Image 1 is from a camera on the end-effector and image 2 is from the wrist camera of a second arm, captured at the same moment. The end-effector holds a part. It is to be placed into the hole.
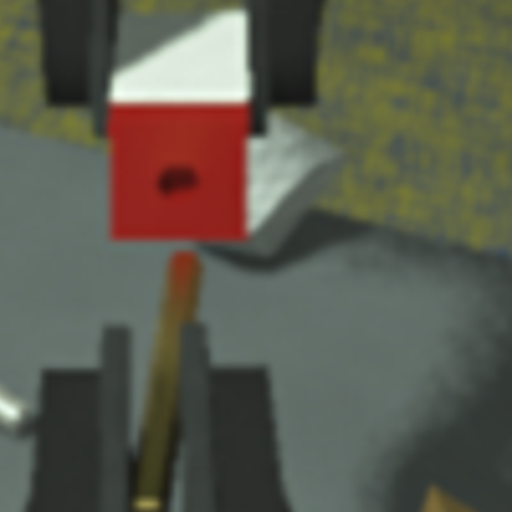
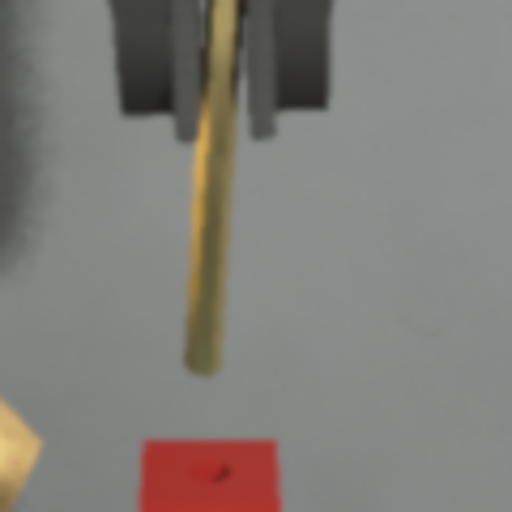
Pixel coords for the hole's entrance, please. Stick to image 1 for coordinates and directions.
[178, 183]
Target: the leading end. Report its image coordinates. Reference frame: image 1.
[185, 264]
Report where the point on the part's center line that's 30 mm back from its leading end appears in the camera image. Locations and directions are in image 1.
[159, 439]
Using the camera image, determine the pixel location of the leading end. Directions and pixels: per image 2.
[202, 370]
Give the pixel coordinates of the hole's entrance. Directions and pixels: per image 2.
[209, 471]
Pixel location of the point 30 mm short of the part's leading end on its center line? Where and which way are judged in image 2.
[220, 66]
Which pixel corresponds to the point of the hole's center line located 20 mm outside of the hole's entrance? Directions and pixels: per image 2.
[209, 280]
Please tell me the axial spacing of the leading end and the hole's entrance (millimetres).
8.9 mm
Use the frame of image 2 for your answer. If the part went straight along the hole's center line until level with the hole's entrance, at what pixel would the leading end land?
[202, 451]
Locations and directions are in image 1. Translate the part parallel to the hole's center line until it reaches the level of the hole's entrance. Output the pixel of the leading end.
[186, 220]
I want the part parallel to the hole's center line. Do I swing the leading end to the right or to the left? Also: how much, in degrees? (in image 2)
Right, 3°
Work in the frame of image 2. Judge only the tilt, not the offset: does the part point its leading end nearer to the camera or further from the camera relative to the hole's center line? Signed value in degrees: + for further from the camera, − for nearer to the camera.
0
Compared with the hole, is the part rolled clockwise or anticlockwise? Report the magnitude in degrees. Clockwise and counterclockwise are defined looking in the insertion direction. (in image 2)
Can't tell exactly from this view: somewhere between 28° clockwise and 9° anticlockwise. A closer look or another angle would help.
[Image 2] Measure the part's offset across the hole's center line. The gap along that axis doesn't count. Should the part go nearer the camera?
Yes
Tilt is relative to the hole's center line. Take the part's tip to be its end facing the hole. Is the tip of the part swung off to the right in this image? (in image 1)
Yes.
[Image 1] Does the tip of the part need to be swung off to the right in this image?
No.
